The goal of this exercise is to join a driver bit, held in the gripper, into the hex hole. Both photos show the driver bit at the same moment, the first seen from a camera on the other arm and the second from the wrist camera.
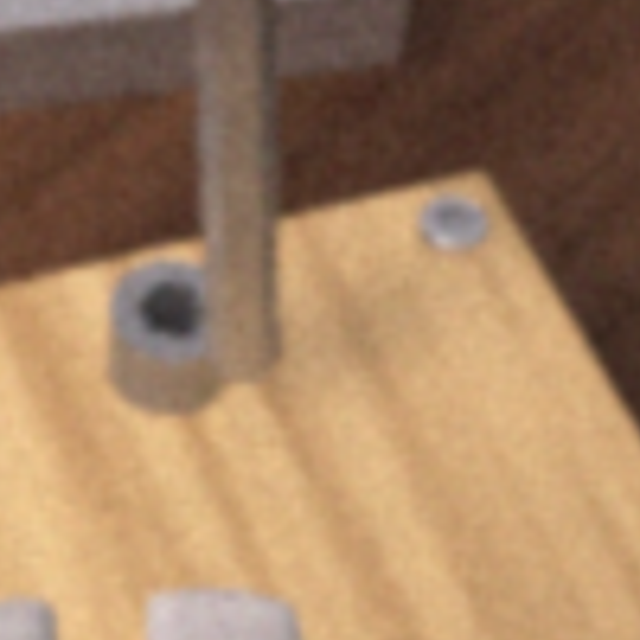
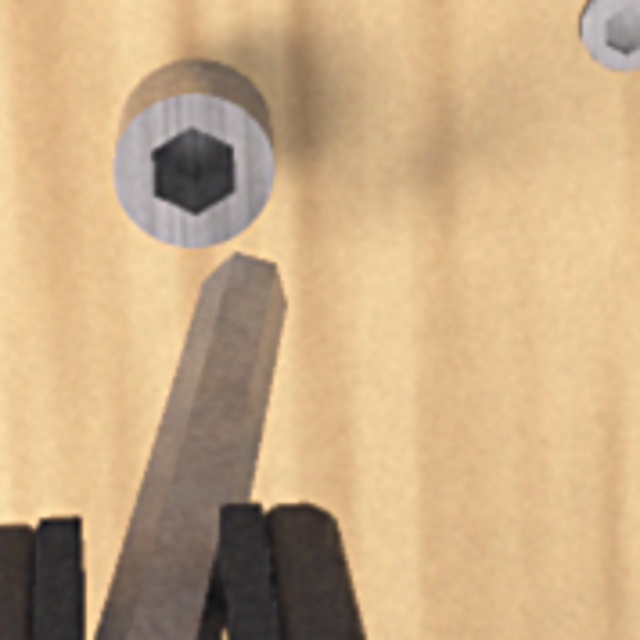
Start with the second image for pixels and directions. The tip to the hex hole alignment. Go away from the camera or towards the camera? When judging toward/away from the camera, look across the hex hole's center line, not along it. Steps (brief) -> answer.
The second image: tip at (245, 291), hex hole at (193, 171)
The first image: tip at (244, 362), hex hole at (173, 309)
Let g be the gap along the axis, d the offset away from the second image's camera, and s the offset to the right in the second image
s ≈ 3.4 mm
In the second image it looks 7.4 mm out along the axis: 0.33 g + 0.94 d - 0.03 s = 7.4
In the first image it looks -3.5 mm out along the axis: 0.61 g - 0.73 d + 0.3 s = -3.5
Solving: g = 1.5 mm, d = 7.5 mm
So: Towards

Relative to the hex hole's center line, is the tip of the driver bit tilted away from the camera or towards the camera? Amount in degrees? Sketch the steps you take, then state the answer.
If it were straight, the driver bit would be seen about 22° from end-on
It's seen about 17° from end-on
Its tail end leans 22 - 17 = 5° towards the camera, so its tip points away from the camera
So: Away, 5°

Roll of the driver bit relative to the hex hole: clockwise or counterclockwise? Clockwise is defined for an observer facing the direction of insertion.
Counterclockwise

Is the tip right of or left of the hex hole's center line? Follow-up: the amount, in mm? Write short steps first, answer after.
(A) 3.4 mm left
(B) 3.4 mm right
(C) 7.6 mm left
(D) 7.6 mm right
Tip at (245, 291), hex hole at (193, 171)
Gap along the axis ≈ 1.5 mm
Pushed straight in, it lands at (245, 282)
Its miss has a component of 53.3 px right
Scale that way ≈ 15.61 px/mm
Offset = 53.3 / 15.61 = 3.4 mm
So: B

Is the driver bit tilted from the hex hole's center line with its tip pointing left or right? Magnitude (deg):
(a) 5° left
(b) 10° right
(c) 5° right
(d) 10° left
c
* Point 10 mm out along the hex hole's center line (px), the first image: (181, 231)
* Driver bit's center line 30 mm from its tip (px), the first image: (237, 90)
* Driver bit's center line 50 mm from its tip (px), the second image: (165, 616)
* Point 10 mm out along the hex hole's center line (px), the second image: (191, 226)
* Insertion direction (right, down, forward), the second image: [-0.04, -0.20, 0.98]
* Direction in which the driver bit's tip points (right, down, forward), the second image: [0.04, -0.11, 0.99]
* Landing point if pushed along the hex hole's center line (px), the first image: (243, 374)

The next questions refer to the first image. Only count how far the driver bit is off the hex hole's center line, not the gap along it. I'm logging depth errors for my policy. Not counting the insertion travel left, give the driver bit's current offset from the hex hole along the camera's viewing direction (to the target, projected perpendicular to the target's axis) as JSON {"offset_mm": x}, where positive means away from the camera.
{"offset_mm": -5.4}

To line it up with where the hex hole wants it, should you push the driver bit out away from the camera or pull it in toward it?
Push out
